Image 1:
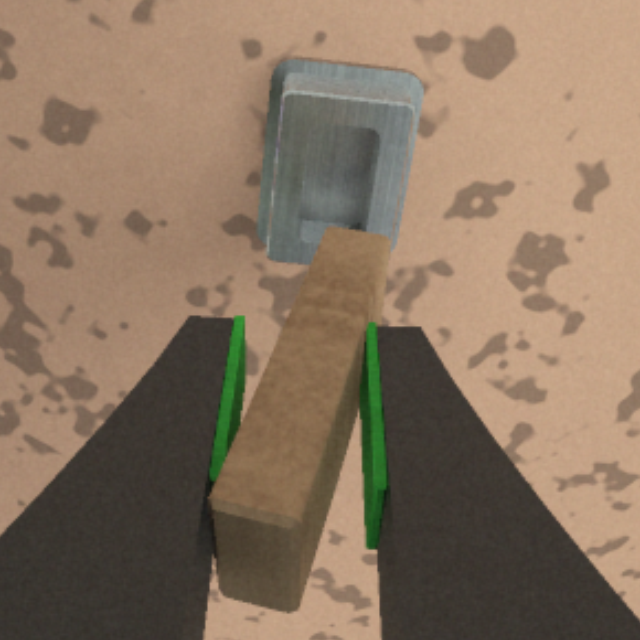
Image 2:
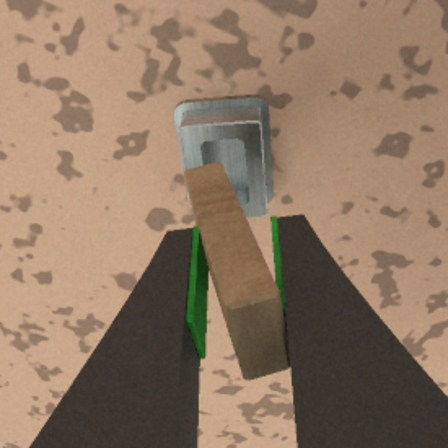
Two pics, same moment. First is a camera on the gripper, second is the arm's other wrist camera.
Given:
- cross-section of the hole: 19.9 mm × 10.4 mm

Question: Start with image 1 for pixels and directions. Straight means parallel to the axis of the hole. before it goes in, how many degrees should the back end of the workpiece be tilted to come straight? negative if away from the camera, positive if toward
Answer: +3.9°
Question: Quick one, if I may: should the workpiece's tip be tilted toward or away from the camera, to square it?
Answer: Away
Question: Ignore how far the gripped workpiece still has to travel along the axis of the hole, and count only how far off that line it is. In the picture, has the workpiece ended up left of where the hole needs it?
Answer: No
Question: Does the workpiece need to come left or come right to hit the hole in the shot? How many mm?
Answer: Left, 1.9 mm
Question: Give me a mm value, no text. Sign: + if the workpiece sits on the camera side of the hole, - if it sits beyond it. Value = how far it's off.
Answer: -5.7
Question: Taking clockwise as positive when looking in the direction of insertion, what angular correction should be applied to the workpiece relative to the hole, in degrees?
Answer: 3.7°
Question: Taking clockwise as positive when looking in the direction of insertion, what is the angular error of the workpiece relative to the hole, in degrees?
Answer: -3.7°
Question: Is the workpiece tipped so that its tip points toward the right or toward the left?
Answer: Its tip points toward the right.
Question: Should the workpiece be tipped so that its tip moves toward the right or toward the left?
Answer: Its tip should move toward the left.
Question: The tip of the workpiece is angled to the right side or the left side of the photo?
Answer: It is angled to the right side.
